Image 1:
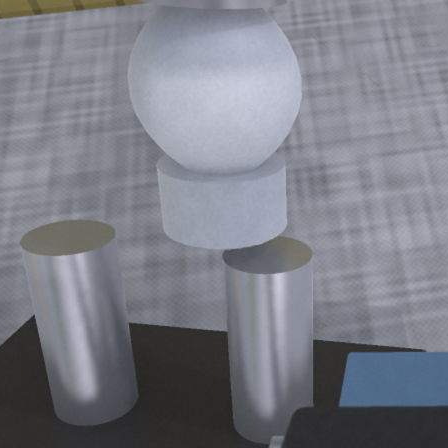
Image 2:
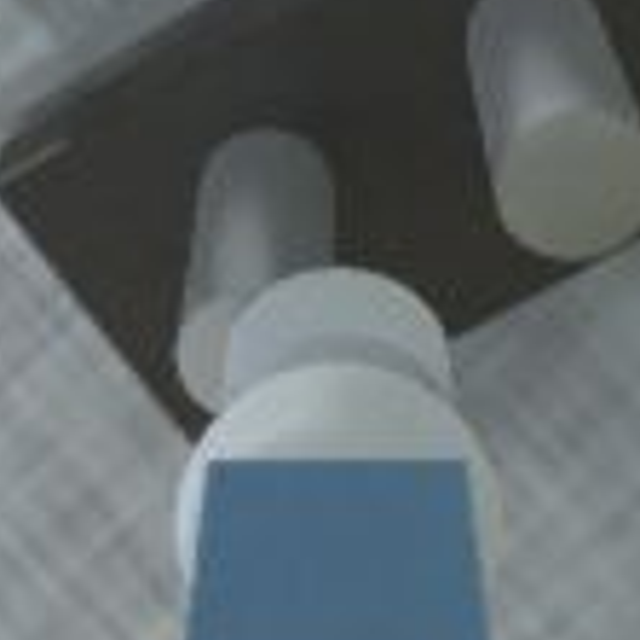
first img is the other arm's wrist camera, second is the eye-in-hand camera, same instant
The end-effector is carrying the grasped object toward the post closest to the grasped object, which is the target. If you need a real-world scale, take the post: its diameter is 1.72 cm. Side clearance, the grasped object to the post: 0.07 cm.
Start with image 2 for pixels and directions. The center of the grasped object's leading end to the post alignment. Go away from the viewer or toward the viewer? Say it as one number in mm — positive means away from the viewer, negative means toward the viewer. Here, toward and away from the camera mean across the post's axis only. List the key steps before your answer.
Image 2: leading end at [337, 362], post at [255, 359]
Image 1: leading end at [226, 224], post at [267, 253]
Let g be the gap along the axis, d the offset away from image 2's camera, and s the offset to the right in image 2
s ≈ 8.8 mm
In image 2 it looks -0.2 mm out along the axis: 0.55 g + 0.83 d - 0.04 s = -0.2
In image 1 it looks 5.9 mm out along the axis: 0.9 g + 0.28 d + 0.33 s = 5.9
Solving: g = 4.1 mm, d = -2.5 mm
Answer: 2.5

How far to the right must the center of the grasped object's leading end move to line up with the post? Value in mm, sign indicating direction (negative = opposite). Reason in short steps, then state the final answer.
Leading end at [337, 362], post at [255, 359]
Gap along the axis ≈ 4.2 mm
Pushed straight on, it lands at [337, 341]
Its miss has a component of 81.2 px to the right
Scale that way ≈ 9.27 px/mm
Offset = 81.2 / 9.27 = 8.8 mm
Answer: -8.8

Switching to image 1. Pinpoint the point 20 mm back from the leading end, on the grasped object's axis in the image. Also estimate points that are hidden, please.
[219, 123]

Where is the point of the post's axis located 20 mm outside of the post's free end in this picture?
[264, 154]

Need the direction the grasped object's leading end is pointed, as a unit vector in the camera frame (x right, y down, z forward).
[-0.06, 0.89, 0.45]

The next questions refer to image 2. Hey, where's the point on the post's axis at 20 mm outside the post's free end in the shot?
[247, 471]

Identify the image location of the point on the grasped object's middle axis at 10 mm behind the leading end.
[337, 418]

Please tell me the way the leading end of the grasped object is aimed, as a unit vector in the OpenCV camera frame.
[0.00, -0.38, 0.92]

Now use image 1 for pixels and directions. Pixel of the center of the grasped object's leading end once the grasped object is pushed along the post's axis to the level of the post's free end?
[227, 244]
